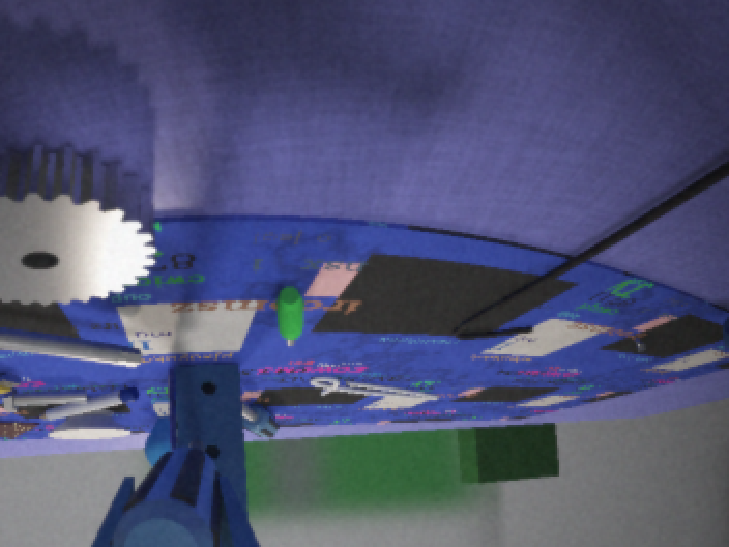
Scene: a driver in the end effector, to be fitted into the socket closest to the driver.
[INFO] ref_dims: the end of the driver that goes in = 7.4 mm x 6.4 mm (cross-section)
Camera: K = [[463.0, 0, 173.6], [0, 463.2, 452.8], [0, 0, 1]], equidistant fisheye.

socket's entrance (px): x=212, y=452
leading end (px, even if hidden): x=197, y=446
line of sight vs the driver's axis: 10°
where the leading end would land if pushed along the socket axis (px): x=197, y=446
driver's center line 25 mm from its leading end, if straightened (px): x=201, y=441
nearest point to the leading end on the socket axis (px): x=212, y=451

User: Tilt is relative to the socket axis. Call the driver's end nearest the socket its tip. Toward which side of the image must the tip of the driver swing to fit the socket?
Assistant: Left

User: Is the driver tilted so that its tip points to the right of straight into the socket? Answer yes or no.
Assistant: yes

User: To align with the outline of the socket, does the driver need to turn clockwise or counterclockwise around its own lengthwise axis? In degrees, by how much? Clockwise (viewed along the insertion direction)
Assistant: Hard to tell from this view: probably between 25° clockwise and 8° counterclockwise. A closer look or another angle would help.

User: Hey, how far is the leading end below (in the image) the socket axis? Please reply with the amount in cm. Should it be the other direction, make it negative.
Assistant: -0.2

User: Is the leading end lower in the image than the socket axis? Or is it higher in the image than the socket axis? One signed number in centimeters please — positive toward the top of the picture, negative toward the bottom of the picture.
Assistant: 0.2

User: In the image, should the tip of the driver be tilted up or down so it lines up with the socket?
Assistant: down

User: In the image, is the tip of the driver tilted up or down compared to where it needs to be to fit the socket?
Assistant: up
